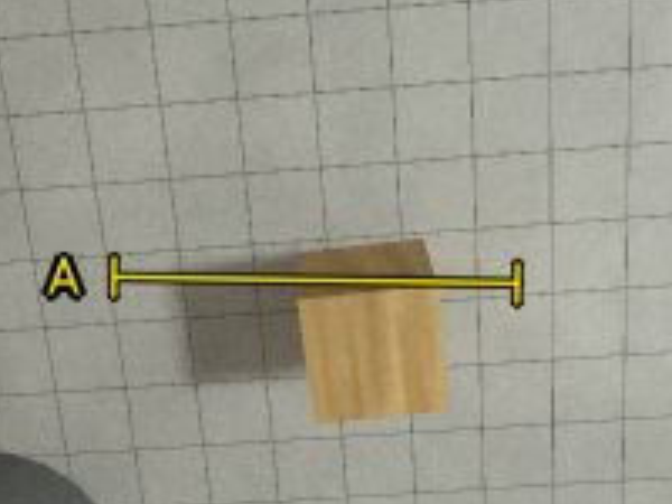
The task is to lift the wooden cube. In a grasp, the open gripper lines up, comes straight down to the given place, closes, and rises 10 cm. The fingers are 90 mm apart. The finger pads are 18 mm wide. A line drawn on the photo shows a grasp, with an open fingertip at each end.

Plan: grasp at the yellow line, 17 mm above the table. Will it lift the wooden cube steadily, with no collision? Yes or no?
Yes
